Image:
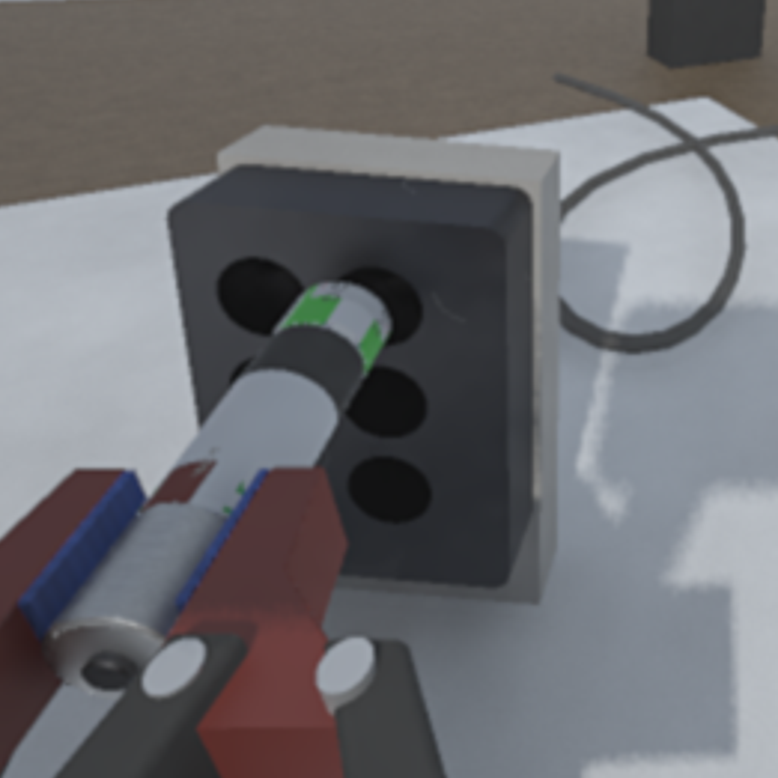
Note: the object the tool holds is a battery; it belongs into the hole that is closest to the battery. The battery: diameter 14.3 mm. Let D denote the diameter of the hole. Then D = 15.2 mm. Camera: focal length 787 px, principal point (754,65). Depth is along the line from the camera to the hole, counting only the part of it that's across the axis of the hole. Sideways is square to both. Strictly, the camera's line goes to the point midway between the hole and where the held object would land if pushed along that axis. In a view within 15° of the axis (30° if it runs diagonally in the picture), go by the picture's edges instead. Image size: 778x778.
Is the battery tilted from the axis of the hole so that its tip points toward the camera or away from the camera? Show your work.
Tip at (344,316)
50 mm back along its center line: (114,664)
If it were straight, that would be at (79,621)
The difference has a component of 26.8 px away from the camera
At about 7.18 px/mm, that's 26.8 / 7.18 = 3.7 mm
Its rear end leans asin(3.7 / 50) = 4° that way, so its tip points toward the camera
Answer: toward
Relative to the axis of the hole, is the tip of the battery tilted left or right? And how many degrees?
left, 6°
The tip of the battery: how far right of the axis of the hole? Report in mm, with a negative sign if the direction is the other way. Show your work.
Tip at (344,316), hole at (377,307)
Gap along the axis ≈ 3.6 mm
Pushed straight in, it lands at (356,303)
Its miss has a component of 18.5 px left
Scale that way ≈ 6.25 px/mm
Offset = 18.5 / 6.25 = 3.0 mm
Answer: -3.0
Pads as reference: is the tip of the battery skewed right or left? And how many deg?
0°
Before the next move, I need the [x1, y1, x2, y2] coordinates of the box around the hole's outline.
[331, 266, 423, 346]
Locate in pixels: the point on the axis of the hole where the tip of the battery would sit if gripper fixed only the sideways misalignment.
(366,320)
